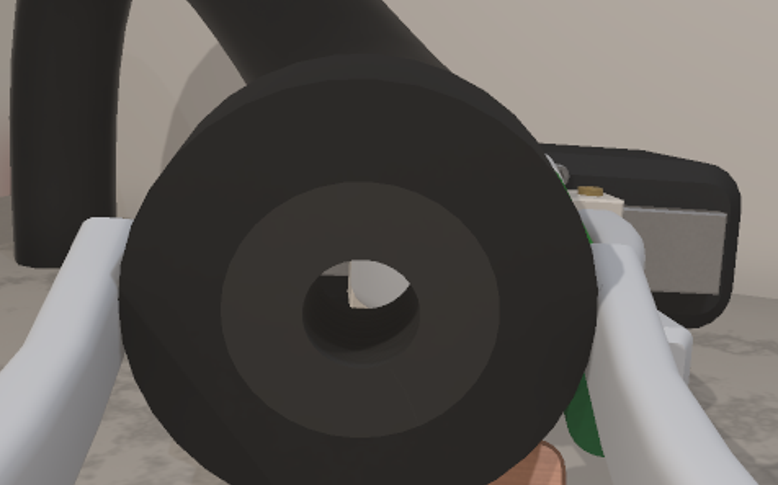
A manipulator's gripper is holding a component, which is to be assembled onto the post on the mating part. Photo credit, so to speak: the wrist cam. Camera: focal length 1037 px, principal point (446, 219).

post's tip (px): (610, 418)
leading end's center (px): (364, 261)
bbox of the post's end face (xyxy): [566, 377, 653, 457]
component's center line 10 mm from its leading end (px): (361, 305)
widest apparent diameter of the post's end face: 87 px
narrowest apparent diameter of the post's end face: 79 px
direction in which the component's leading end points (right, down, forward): [-0.06, -0.32, 0.95]
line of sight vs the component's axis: 21°
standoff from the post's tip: 1.7 mm
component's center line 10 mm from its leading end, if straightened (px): (354, 298)
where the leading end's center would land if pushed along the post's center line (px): (365, 255)
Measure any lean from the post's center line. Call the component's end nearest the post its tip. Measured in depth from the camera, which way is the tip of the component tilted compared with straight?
Toward the camera
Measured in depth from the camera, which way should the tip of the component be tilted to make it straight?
Away from the camera
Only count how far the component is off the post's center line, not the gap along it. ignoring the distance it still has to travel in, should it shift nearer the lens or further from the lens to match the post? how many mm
further from the lens, 18.6 mm
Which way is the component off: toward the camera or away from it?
Toward the camera, 18.6 mm.
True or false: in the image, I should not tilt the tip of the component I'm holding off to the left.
True
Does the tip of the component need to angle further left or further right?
Further right
